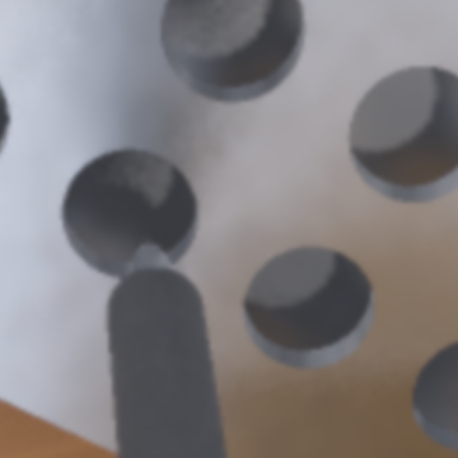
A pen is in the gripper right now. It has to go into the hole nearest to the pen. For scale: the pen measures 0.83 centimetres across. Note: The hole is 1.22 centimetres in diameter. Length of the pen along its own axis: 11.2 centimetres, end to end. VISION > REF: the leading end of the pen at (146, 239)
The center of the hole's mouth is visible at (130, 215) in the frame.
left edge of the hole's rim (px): (61, 214)
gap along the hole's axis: 0.2 mm
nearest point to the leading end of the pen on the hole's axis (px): (130, 216)
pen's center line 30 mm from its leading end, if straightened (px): (147, 402)
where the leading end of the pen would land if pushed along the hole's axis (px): (146, 238)
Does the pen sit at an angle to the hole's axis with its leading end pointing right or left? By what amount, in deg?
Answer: left, 2.9 degrees
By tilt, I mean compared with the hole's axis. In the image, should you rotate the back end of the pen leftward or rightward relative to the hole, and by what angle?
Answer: Leftward, 2.9°
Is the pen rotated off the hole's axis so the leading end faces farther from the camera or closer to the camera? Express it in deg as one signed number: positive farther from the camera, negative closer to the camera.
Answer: -1.1
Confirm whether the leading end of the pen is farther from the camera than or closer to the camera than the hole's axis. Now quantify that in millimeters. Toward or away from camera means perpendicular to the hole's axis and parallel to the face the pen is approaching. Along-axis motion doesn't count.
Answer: farther, 2.1 mm
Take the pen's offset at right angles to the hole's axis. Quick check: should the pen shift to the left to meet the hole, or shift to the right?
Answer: It should shift to the left.
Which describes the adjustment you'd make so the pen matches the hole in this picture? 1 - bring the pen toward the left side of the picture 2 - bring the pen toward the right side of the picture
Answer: 1
